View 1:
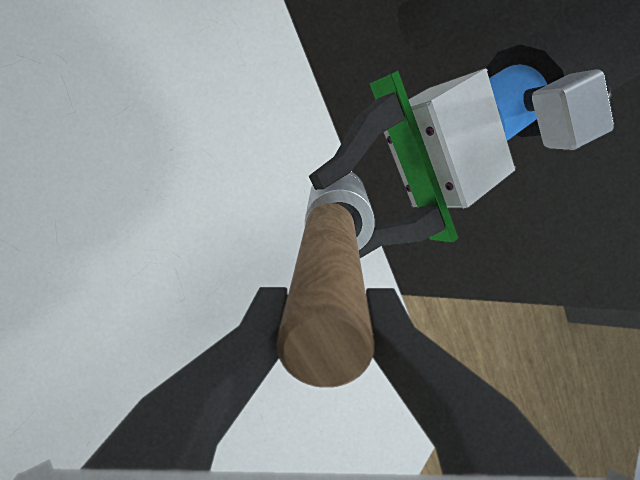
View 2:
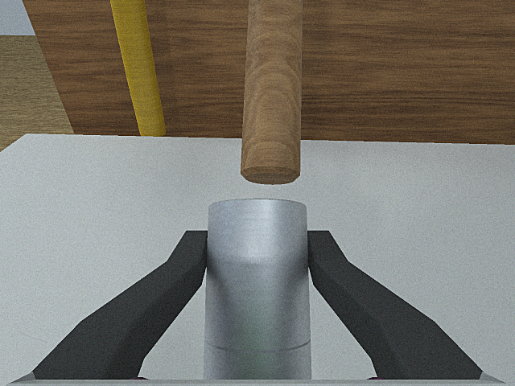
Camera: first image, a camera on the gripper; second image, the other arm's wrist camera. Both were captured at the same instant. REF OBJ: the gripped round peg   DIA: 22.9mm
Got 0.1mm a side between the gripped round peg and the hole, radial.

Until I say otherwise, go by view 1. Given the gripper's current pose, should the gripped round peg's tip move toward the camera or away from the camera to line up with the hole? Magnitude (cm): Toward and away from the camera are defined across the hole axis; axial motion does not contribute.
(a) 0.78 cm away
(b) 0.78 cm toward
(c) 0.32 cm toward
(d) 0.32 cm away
d
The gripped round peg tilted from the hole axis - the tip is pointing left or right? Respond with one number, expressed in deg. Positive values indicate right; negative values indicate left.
0
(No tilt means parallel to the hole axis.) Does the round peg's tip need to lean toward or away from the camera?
It needs to lean toward the camera.
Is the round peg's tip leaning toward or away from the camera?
It's leaning away from the camera.
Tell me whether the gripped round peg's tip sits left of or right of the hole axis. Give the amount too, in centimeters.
left, 0.47 cm
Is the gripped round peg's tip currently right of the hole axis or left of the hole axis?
left
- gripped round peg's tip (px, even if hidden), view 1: [329, 225]
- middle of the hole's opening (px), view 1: [339, 224]
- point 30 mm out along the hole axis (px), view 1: [340, 246]
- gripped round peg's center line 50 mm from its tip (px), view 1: [328, 267]
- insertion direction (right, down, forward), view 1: [0.03, -0.36, 0.93]
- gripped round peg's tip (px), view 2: [270, 179]
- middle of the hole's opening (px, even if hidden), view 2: [257, 206]
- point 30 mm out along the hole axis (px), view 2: [257, 129]
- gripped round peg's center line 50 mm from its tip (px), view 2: [273, 61]
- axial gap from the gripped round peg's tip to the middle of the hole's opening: 1.12 cm
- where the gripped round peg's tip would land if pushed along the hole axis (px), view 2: [270, 208]
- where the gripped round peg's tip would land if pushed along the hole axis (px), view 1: [330, 218]
